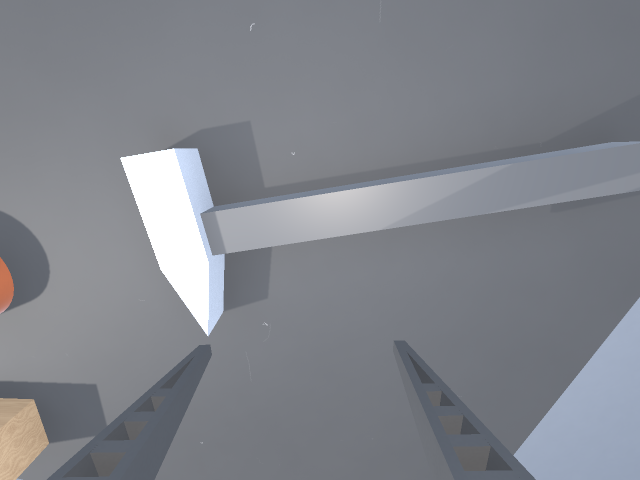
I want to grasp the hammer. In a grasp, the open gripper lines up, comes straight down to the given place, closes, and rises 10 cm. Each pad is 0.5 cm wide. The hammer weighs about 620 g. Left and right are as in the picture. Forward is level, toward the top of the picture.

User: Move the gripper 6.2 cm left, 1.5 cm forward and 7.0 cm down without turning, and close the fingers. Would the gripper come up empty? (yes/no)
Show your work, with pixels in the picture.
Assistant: Open fingertips: (151, 253) and (268, 250)
Their height above the table: 1.3 cm
Way in: clear.
The fingers overlap it by 1.6 cm from their tips.
Width at the pads: 3.9 cm
Once gripped, the pads press on it about 5° from head-on.
Weight: about 620 g
Center of mass: (215, 225), 1.9 cm horizontally from the middle of where it's gripped
The pads can hold that.
Answer: no

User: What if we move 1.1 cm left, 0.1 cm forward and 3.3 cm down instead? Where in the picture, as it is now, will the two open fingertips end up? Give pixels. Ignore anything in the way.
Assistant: (212, 304) and (355, 301)

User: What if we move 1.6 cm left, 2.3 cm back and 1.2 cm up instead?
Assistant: (165, 420) and (354, 417)

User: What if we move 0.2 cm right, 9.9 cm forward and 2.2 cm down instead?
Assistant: (208, 87) and (406, 80)

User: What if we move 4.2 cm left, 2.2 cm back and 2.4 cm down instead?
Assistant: (151, 353) and (294, 350)

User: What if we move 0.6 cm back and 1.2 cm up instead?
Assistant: (200, 385) and (400, 381)

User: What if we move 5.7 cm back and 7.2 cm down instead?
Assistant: (258, 347) and (361, 345)

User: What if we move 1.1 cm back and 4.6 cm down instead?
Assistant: (243, 311) and (372, 308)
